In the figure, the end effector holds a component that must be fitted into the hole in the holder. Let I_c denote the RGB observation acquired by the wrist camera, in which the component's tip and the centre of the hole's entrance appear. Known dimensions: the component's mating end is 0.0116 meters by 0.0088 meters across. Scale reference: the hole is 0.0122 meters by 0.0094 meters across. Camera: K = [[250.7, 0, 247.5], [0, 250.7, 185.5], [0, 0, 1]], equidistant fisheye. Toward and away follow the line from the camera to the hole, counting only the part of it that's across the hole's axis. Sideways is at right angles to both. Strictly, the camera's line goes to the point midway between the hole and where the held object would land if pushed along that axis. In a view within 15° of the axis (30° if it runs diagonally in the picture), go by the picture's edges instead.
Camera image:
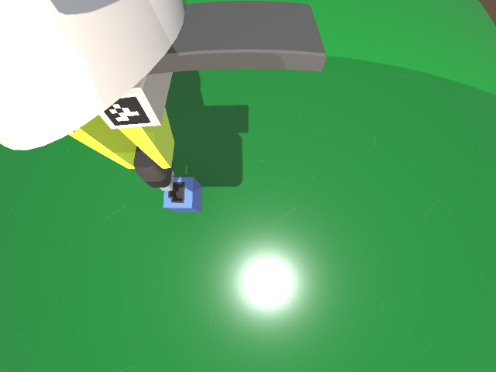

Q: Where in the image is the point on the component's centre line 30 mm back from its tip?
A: (151, 161)

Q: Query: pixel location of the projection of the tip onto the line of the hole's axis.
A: (169, 187)

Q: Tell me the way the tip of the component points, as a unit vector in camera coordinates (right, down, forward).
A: [0.00, 0.33, 0.95]

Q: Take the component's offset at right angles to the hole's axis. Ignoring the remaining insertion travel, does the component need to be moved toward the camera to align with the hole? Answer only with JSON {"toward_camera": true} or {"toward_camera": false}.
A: {"toward_camera": true}

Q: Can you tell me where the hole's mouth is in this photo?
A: (177, 192)

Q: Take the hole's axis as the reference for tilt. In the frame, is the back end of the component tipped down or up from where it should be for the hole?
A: up

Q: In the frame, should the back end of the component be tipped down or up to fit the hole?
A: down

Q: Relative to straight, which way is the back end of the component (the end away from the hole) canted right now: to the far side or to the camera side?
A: Far side

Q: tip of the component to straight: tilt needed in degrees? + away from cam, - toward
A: +5°

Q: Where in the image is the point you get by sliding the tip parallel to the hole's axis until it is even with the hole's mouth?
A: (176, 187)
